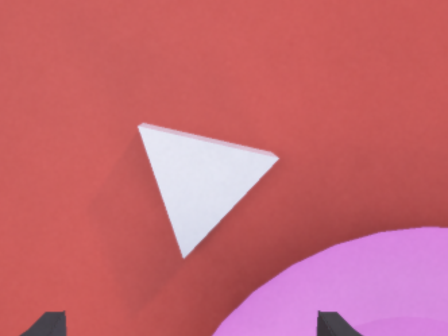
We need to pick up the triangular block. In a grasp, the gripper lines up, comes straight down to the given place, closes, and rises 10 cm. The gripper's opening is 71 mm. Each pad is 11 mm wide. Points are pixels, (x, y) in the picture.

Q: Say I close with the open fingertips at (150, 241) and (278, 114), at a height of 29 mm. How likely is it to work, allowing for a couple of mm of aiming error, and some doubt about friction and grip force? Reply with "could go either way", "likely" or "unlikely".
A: unlikely
